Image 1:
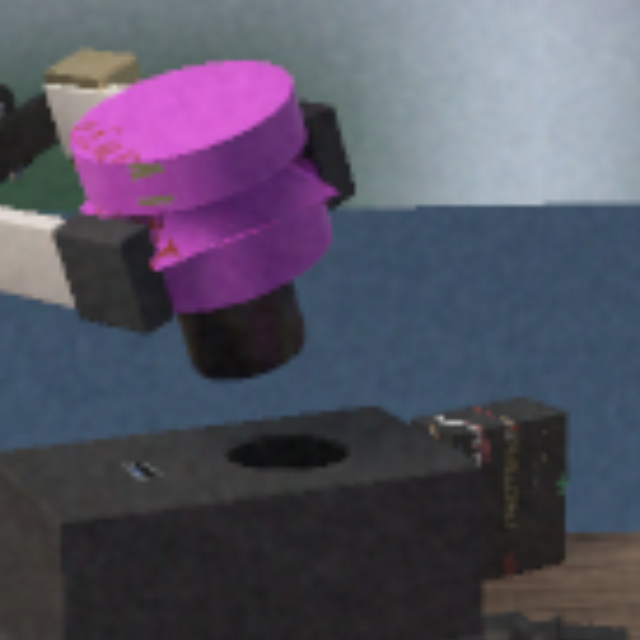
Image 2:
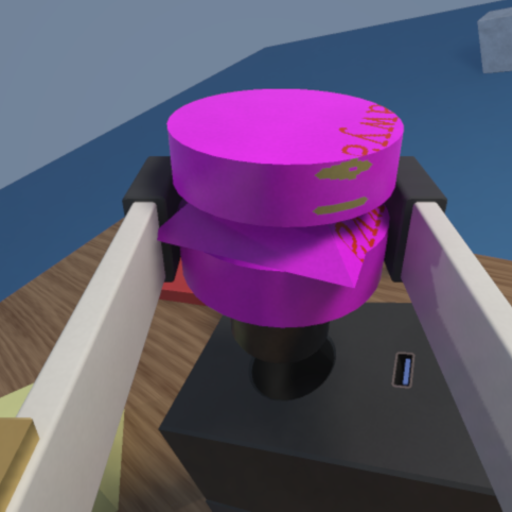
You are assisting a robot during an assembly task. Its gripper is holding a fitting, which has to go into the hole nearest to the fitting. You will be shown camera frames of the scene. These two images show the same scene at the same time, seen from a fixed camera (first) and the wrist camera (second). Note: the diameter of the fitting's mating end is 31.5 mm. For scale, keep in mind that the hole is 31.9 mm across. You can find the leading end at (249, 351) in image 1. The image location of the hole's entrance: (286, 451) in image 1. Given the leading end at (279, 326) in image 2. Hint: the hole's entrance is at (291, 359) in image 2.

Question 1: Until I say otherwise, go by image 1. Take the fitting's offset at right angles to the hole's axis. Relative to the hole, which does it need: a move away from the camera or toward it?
toward
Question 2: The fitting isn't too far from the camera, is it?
Yes, it is.
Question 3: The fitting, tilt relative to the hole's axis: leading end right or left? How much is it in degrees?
Right, 14 degrees
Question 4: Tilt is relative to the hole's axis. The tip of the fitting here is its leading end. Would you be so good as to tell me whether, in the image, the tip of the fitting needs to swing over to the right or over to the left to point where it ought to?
It needs to swing 14° over to the left.
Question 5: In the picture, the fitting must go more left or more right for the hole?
More right
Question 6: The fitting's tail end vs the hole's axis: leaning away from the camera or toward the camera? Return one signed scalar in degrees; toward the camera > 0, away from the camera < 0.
13
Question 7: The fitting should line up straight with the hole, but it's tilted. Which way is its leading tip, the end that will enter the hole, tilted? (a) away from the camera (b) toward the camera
a
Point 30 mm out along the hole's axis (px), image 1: (285, 340)
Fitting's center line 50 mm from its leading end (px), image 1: (200, 181)
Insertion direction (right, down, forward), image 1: [0.02, 0.97, 0.23]
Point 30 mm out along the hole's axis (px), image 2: (265, 299)
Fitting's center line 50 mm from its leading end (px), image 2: (282, 188)
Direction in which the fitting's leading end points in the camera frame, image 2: [0.00, 0.89, 0.46]
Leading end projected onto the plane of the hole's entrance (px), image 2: (302, 379)
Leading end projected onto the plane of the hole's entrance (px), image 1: (251, 447)
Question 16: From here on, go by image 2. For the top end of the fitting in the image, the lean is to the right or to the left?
right
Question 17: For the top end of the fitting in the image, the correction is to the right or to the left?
left
